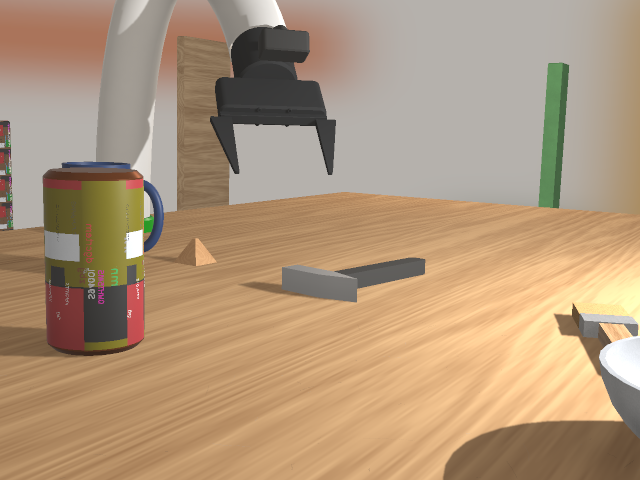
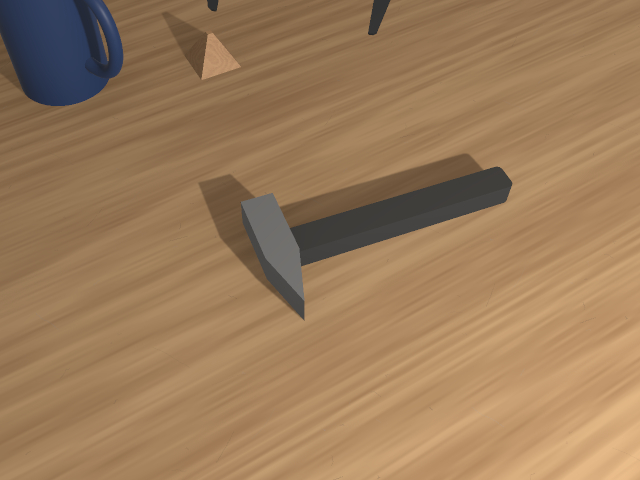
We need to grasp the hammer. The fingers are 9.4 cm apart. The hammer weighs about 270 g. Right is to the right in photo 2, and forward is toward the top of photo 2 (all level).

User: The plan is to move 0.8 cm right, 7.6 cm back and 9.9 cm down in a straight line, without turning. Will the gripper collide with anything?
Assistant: Yes.
